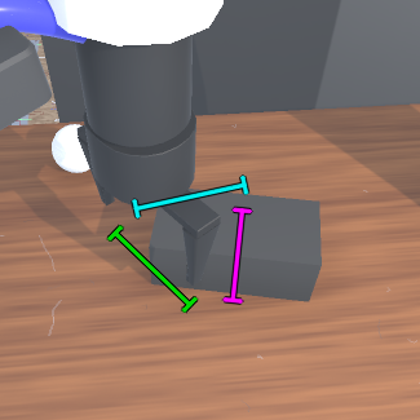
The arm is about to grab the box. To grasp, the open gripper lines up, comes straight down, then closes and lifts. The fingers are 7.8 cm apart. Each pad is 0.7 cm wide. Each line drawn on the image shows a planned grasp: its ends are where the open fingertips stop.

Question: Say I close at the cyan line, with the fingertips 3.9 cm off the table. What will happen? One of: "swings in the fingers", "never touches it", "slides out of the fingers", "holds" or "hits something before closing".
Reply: slides out of the fingers
